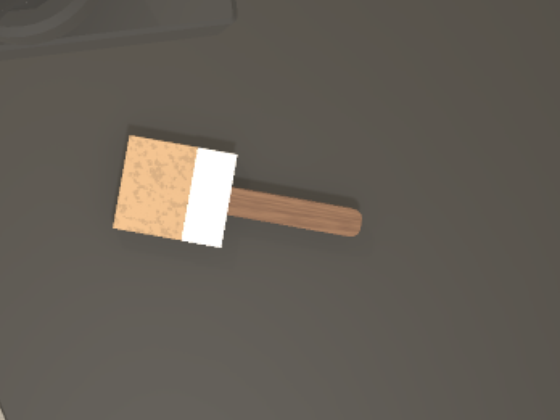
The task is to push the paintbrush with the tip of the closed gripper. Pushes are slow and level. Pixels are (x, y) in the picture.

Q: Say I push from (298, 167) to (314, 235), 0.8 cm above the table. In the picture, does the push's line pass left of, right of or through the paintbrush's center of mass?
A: Right of it

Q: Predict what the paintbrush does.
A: It slides, and turns clockwise by about 15° (seen from above).
